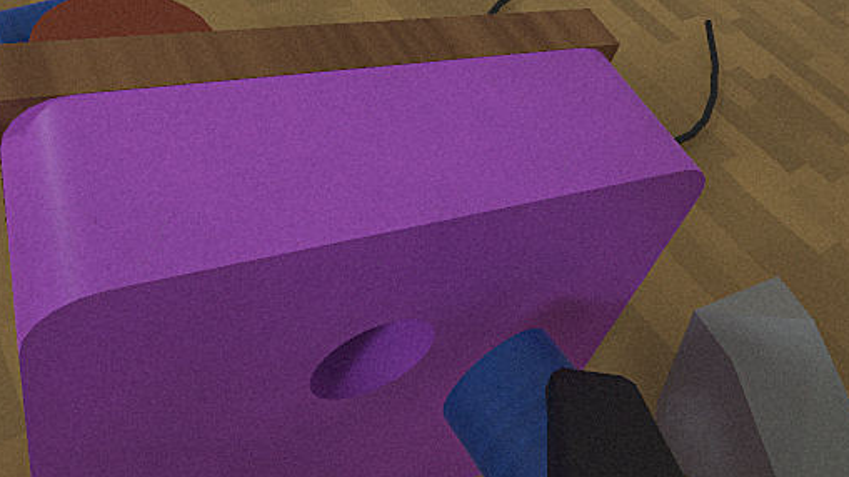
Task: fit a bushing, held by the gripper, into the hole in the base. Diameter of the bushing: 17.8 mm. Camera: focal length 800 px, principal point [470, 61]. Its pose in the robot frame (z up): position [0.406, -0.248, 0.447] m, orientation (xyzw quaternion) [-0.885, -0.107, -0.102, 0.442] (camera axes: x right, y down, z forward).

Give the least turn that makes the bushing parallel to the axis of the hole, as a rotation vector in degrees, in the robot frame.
[3, 2, -9]
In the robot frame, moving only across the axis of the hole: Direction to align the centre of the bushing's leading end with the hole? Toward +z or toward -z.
-z
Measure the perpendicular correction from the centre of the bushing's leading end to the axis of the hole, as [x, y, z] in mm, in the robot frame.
[-11.7, -7.5, -3.9]
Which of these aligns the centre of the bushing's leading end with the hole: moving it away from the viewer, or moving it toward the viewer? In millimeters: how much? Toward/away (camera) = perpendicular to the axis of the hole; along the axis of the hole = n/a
toward, 3 mm
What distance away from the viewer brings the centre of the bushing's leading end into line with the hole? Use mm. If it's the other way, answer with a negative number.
-3
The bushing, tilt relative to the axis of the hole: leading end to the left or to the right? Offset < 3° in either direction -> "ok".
left
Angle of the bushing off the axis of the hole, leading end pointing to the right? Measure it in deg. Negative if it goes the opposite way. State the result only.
-9
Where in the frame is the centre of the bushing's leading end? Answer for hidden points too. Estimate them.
[496, 374]
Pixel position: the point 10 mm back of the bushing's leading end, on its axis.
[542, 436]
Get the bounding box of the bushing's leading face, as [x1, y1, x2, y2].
[442, 328, 547, 420]
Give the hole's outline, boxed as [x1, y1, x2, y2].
[309, 319, 434, 399]
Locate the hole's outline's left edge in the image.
[312, 392]
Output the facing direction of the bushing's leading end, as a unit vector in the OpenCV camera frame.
[-0.57, -0.58, 0.58]
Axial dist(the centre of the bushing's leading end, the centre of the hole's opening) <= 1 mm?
no
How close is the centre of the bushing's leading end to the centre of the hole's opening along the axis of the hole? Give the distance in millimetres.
9 mm
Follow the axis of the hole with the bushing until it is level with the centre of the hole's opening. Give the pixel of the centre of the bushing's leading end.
[468, 319]
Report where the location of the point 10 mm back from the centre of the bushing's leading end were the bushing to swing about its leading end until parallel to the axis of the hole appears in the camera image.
[531, 443]
